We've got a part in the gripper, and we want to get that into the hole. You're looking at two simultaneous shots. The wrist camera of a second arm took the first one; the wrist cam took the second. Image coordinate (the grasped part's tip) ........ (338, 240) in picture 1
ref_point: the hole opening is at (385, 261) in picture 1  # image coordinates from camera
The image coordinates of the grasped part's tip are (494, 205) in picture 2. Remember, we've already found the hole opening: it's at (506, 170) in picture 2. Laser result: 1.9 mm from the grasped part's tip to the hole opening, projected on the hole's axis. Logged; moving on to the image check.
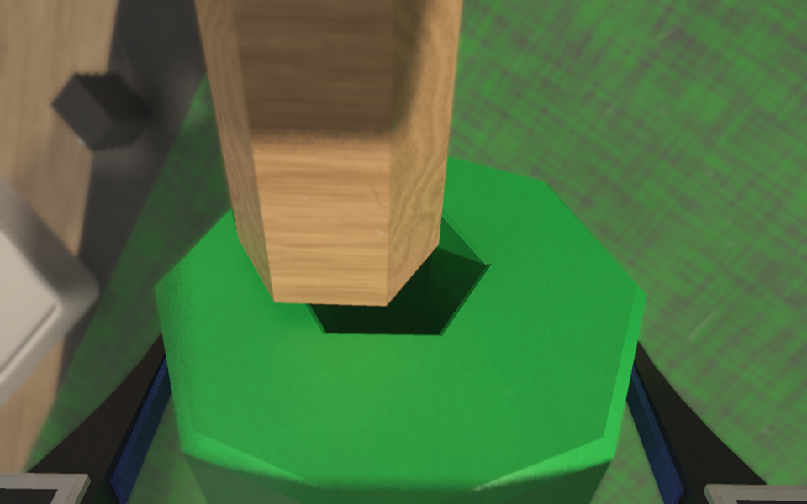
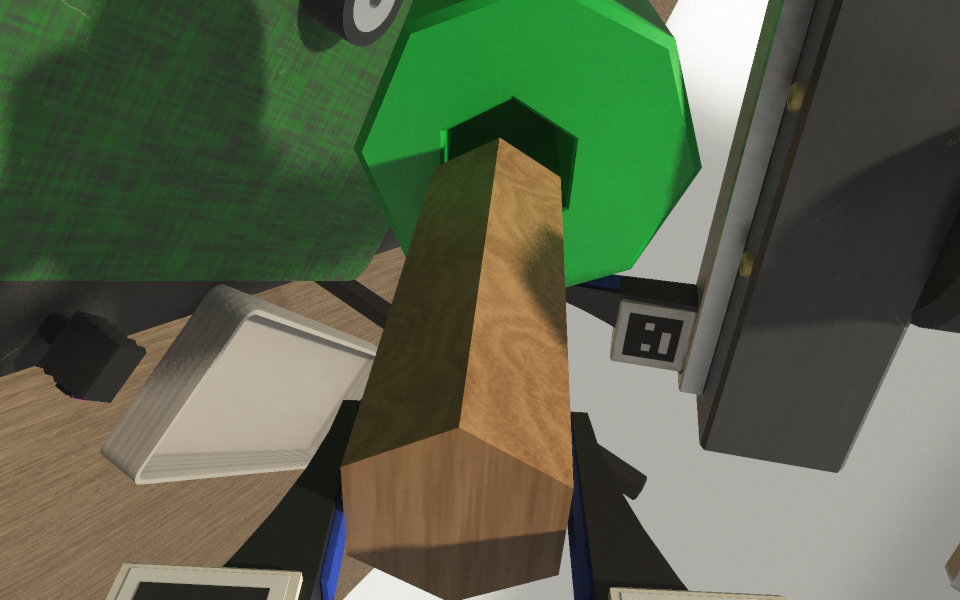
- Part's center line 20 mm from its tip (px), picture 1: (333, 112)
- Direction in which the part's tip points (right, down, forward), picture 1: [-0.04, 0.74, 0.67]
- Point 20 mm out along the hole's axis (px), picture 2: (507, 220)
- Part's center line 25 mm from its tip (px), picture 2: (486, 271)
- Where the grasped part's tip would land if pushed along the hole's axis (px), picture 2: (494, 201)
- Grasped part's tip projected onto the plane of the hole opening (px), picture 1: (339, 250)

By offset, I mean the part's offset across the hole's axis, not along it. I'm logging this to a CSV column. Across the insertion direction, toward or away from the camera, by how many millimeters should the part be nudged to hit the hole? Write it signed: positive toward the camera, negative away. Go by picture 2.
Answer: 6.4

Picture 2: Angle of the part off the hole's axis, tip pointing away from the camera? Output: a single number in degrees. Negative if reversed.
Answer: 1

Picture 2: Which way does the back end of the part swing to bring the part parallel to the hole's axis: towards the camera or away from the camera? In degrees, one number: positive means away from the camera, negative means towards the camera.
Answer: 1

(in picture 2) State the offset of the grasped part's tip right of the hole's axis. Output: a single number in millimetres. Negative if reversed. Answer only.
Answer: -2.3

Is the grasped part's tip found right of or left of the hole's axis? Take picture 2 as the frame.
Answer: Left
